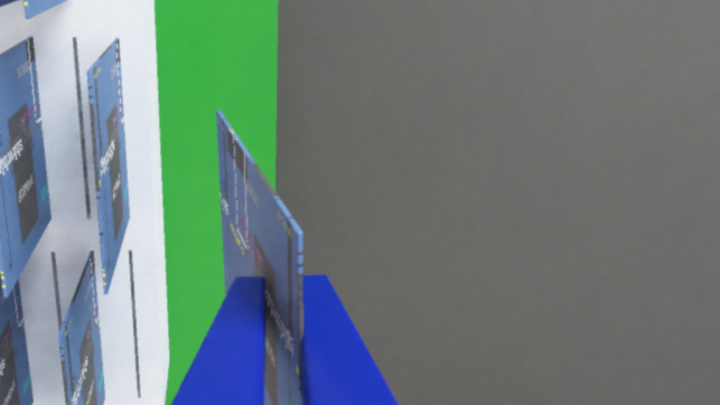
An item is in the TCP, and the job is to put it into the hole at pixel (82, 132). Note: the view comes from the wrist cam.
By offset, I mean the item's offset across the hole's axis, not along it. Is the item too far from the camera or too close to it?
Too far from the camera, by 2.4 mm.
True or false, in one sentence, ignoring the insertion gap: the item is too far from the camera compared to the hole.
True, it is too far from the camera.
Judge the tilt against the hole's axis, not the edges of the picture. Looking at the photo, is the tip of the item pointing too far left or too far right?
It's pointing too far left.
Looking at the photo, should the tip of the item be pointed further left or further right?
It should be pointed further right.
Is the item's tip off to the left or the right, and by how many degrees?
The left, 8°
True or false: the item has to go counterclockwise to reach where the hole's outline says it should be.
False.
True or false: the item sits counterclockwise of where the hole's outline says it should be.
True.
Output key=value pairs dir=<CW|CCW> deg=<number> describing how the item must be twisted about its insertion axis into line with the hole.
dir=CW deg=2
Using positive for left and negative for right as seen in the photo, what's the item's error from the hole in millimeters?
-42.4 mm
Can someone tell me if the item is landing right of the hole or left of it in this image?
It's landing right of it.
